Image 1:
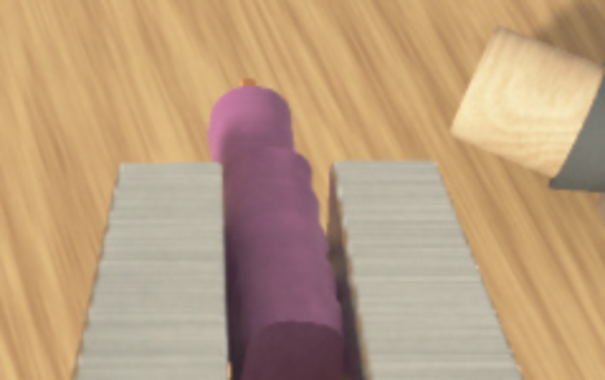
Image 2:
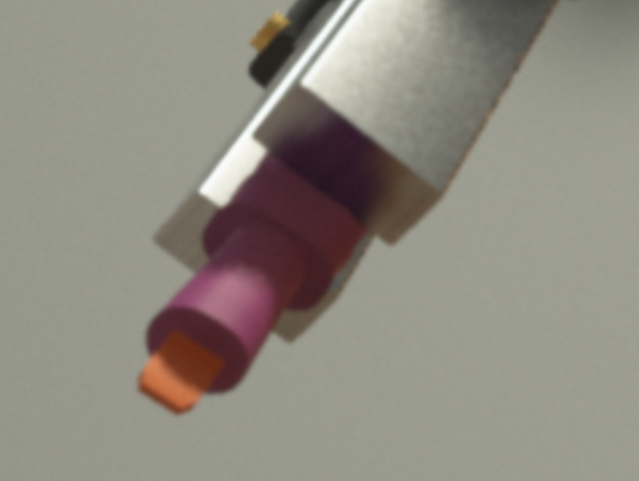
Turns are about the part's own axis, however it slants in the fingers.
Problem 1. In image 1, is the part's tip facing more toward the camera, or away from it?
away
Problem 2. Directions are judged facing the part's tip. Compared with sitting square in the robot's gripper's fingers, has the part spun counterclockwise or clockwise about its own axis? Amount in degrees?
8 degrees counterclockwise
